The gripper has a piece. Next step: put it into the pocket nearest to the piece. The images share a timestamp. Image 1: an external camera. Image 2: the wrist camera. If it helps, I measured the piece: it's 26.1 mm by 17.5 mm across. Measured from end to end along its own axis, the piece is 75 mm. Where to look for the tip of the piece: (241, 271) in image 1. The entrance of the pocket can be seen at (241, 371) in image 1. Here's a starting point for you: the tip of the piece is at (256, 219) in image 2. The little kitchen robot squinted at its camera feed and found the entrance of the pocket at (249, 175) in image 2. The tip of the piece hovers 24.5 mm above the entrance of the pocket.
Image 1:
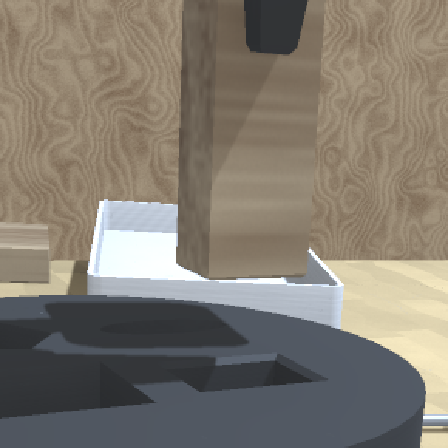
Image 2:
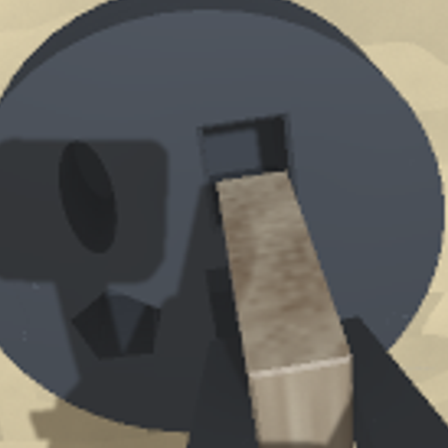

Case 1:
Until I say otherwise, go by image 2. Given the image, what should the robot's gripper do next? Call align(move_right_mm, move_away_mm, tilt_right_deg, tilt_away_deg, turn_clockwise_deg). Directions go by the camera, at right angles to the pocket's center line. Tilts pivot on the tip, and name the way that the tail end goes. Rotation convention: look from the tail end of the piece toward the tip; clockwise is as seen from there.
align(1.2, -0.8, 0, 0, 0)
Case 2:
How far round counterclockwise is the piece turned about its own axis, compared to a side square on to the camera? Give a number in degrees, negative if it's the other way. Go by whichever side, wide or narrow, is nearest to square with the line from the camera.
-6
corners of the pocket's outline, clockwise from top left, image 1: (163, 363), (275, 354), (320, 378), (203, 390)
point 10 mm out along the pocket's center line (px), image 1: (243, 331)
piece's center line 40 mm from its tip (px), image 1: (249, 96)
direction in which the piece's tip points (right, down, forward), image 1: [-0.08, 0.94, 0.34]
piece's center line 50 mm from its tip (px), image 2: (285, 337)
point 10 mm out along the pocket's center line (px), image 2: (253, 190)
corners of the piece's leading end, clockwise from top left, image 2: (220, 182), (282, 172), (291, 253), (231, 263)
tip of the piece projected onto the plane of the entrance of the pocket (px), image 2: (246, 178)
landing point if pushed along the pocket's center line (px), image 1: (236, 370)
